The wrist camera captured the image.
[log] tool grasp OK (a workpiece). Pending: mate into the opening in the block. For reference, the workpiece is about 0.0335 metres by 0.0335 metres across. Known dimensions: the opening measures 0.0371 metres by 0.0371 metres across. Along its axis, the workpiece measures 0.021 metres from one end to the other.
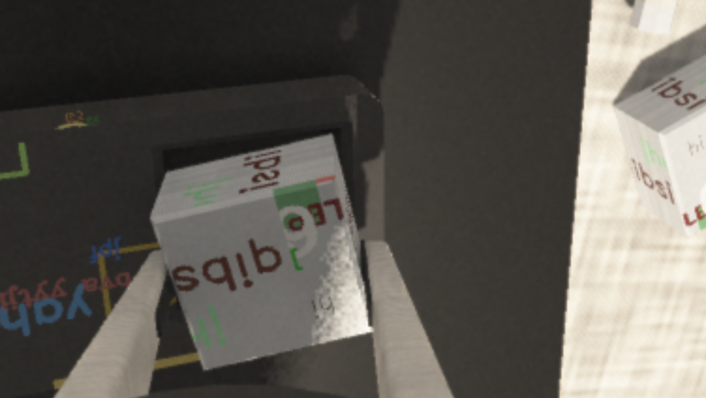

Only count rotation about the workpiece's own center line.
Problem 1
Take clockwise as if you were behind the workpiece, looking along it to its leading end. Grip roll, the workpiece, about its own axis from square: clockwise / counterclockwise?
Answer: counterclockwise

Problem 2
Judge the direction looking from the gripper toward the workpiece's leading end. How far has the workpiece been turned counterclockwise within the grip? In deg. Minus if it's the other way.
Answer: 12

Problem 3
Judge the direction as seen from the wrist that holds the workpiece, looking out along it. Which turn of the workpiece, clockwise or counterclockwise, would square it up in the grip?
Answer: clockwise
